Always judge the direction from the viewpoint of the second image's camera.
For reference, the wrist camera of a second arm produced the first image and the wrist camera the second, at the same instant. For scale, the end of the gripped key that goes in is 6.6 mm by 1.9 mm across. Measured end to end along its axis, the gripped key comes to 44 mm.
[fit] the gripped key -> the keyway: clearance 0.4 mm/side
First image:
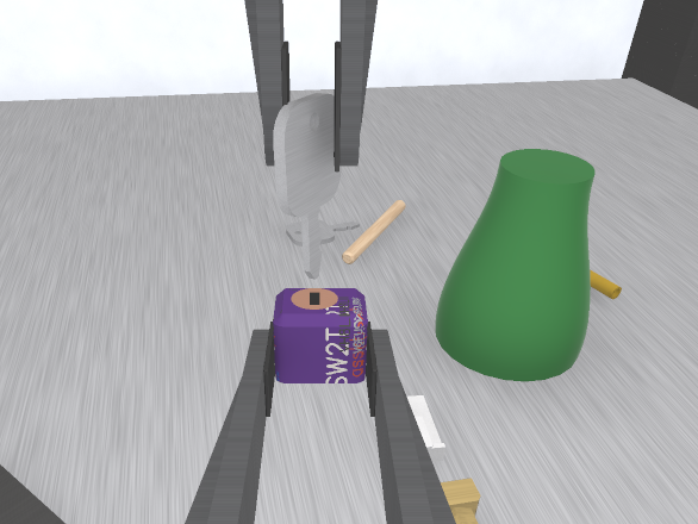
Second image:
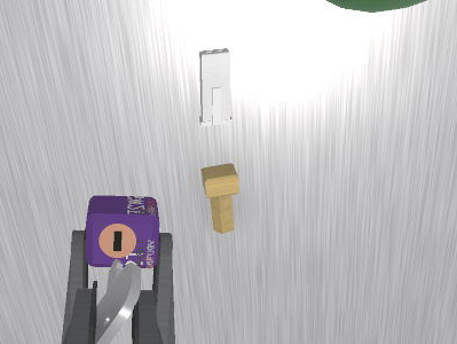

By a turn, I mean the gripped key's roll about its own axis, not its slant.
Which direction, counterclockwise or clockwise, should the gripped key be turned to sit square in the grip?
counterclockwise
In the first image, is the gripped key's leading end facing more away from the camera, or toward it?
away
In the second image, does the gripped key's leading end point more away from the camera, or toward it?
away
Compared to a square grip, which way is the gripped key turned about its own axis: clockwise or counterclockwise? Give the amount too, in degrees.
30 degrees clockwise
